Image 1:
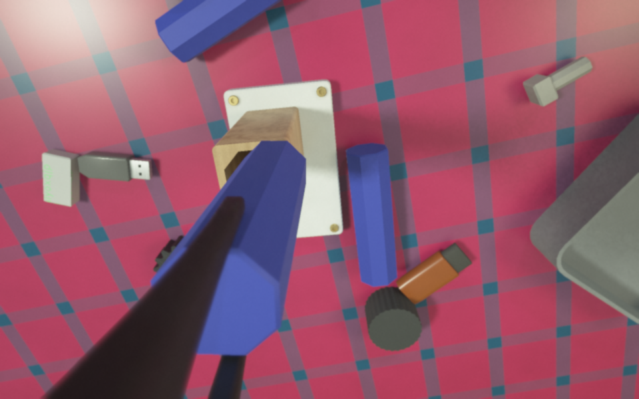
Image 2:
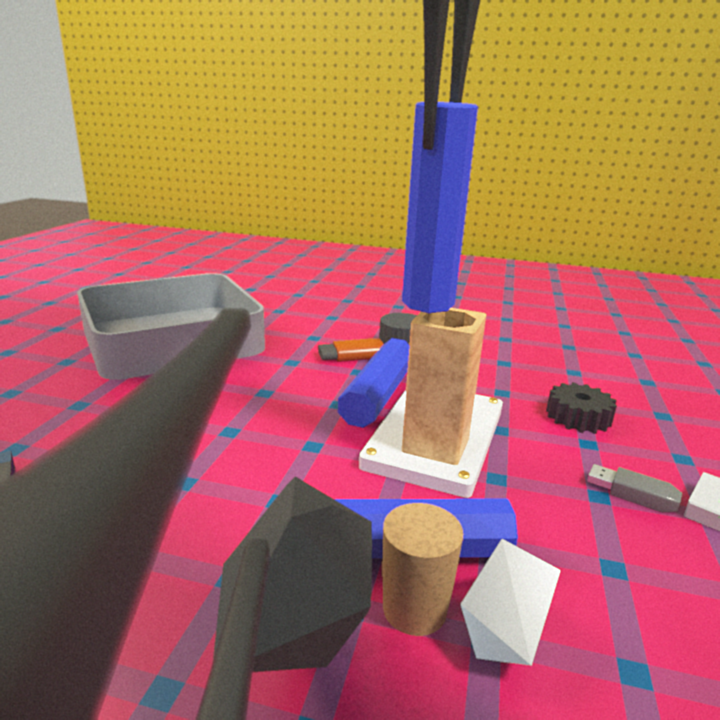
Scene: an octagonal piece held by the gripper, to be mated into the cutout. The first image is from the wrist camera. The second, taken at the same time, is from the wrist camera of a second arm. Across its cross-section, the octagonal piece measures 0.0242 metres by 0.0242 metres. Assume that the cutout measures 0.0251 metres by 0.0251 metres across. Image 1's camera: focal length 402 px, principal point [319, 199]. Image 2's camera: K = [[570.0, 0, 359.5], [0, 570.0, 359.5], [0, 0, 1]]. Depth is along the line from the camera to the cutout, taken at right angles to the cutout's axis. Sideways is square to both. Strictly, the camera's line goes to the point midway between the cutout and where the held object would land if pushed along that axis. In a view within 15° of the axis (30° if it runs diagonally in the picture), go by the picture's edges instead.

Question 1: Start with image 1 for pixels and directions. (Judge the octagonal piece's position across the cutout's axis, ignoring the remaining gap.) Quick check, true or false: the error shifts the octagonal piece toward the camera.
True
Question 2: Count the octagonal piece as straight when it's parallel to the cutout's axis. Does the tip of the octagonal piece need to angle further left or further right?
Further left
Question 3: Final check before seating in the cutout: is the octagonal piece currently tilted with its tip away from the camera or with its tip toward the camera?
It is tilted with its tip 2° away from the camera.
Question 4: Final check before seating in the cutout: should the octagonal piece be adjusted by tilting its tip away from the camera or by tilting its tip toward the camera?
It should be adjusted by tilting its tip 2° toward the camera.
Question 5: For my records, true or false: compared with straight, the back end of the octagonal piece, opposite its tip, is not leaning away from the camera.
True
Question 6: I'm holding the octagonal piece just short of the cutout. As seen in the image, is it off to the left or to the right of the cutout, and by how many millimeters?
To the right, 6.4 mm
